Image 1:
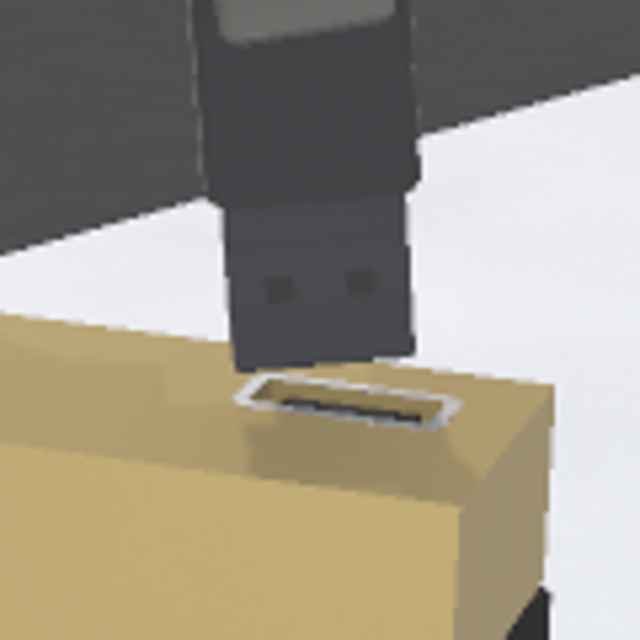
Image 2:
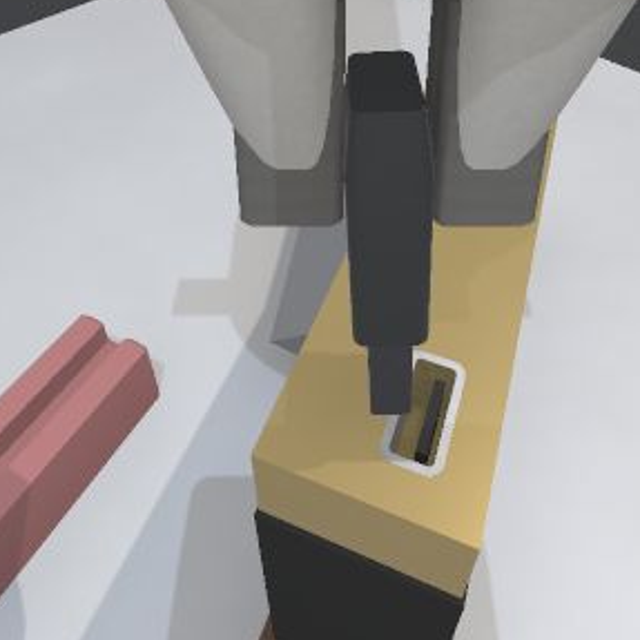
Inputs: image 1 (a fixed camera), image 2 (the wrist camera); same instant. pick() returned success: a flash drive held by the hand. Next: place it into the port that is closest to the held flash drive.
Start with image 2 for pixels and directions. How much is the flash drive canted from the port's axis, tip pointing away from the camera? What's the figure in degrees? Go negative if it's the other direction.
-5.6
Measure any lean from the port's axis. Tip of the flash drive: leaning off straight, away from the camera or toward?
Toward
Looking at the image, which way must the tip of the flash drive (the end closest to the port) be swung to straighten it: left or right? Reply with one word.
left
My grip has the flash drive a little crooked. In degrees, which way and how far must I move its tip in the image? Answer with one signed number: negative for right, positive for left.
4.6°
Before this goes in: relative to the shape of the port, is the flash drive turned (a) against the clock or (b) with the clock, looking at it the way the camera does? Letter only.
a
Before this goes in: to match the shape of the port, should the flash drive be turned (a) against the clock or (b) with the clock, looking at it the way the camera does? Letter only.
b
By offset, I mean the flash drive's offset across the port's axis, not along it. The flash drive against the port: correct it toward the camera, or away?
toward the camera
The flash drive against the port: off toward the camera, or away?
away
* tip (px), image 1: (323, 354)
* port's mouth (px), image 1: (347, 401)
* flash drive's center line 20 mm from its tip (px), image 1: (303, 68)
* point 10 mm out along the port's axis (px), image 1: (354, 260)
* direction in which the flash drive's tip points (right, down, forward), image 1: [0.04, 0.94, 0.34]
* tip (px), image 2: (387, 369)
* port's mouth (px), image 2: (424, 409)
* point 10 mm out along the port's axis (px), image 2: (433, 362)
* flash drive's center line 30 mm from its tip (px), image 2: (385, 160)
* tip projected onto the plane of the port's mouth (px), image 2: (385, 391)
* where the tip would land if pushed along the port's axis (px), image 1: (320, 423)
